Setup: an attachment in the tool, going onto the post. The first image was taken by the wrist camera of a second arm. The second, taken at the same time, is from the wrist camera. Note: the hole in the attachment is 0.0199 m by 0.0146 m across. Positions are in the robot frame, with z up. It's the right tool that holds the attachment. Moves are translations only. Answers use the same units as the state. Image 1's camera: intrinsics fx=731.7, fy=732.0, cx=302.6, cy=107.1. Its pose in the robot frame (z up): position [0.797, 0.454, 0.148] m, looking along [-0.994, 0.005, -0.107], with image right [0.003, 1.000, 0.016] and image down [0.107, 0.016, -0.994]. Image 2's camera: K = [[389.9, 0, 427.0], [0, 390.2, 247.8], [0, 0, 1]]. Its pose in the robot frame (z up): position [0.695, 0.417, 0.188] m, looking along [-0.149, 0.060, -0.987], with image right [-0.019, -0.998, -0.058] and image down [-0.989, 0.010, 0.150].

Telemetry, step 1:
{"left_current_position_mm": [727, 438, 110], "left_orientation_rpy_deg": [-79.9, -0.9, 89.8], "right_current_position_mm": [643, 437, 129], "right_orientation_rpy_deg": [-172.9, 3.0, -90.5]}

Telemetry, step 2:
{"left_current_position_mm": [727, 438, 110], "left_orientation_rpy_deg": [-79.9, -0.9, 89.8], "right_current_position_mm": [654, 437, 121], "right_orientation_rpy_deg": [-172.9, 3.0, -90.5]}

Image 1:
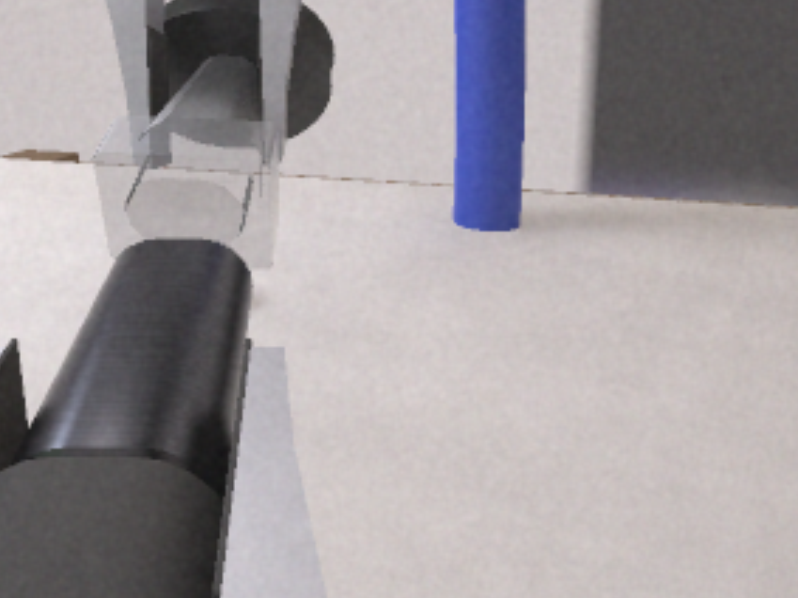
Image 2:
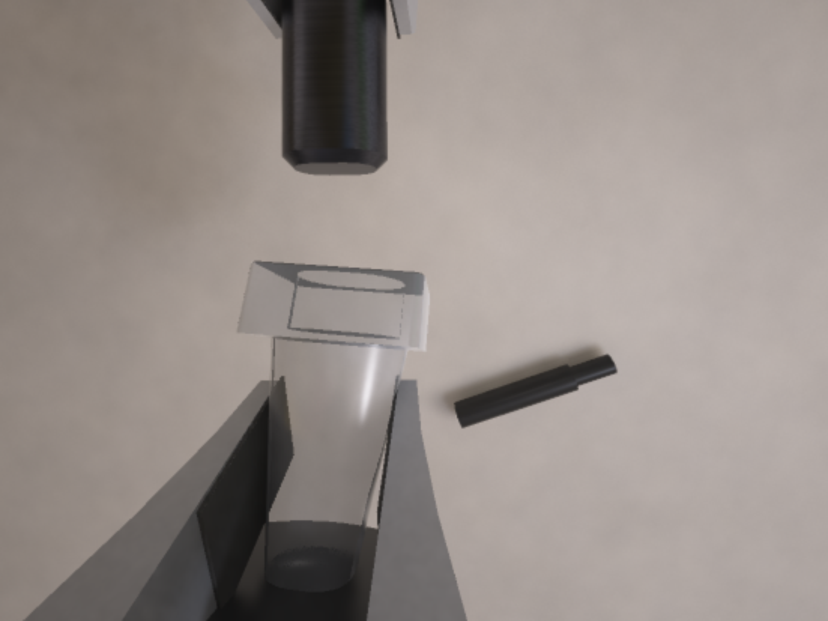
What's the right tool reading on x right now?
654 mm
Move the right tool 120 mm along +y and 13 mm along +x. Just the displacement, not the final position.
[13, 120, 0]
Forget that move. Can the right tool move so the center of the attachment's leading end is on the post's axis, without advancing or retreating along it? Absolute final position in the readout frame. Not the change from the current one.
[654, 440, 121]
